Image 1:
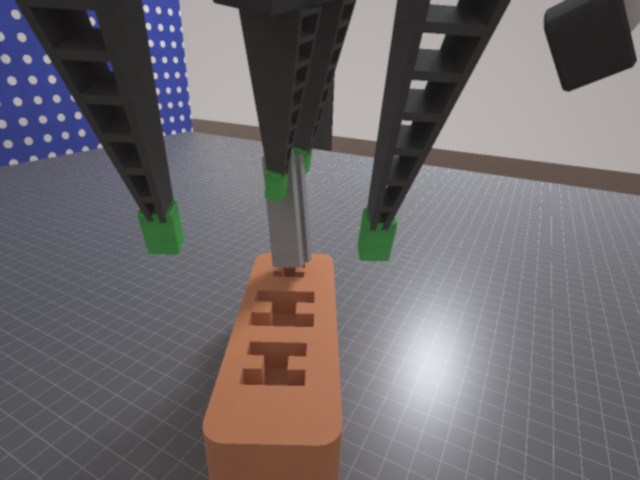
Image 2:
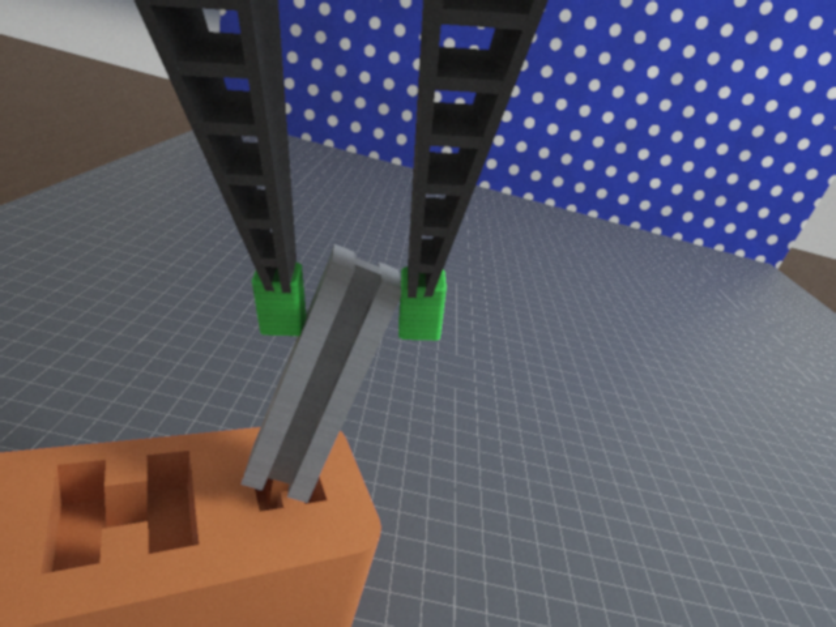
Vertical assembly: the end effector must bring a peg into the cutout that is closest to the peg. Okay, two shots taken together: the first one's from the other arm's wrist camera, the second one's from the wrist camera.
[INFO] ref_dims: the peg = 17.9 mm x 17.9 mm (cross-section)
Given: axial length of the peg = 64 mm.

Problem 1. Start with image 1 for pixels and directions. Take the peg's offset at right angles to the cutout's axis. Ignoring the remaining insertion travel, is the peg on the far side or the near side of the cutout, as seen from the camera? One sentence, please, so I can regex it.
It is on the near side.
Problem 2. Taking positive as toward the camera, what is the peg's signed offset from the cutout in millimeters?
+3.8 mm
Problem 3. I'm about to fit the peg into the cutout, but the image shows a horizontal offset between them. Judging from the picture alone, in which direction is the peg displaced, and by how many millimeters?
Right, 2.1 mm.
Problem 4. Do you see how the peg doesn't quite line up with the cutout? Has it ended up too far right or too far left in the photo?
It's ended up too far right.
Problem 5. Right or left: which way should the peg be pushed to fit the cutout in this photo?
It should be pushed to the left.
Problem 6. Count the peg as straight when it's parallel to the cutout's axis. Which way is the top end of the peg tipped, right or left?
It's tipped left.
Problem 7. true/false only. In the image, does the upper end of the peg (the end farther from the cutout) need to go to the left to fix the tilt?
false
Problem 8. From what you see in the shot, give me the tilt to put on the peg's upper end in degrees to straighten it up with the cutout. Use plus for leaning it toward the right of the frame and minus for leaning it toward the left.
5°
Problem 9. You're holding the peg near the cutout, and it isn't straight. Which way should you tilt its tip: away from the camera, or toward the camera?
away
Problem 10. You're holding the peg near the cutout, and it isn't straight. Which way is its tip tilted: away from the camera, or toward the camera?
toward
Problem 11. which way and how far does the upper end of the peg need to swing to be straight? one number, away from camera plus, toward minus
-15°
